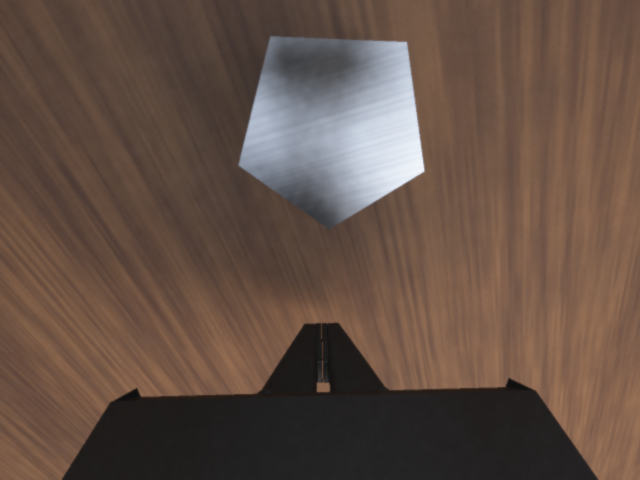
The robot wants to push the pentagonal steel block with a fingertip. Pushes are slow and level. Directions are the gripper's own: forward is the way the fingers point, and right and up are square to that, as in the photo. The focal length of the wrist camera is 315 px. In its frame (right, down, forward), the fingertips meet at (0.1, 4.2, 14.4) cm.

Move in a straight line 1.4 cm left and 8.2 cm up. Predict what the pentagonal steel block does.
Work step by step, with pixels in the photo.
The push goes from (321, 332) to (277, 151).
In the photo, it goes mostly up.
The center of mass is at (330, 127).
The push's line passes left of the center of mass.
Pushing up, left of the center of mass, turns it clockwise.
Answer: It slides, and turns clockwise by about 20° (seen from above).

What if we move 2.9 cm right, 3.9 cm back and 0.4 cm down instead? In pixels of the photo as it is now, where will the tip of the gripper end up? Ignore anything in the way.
(406, 419)

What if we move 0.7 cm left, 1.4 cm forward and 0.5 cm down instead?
(307, 320)

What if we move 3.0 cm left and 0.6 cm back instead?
(253, 344)

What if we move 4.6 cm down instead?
(323, 398)
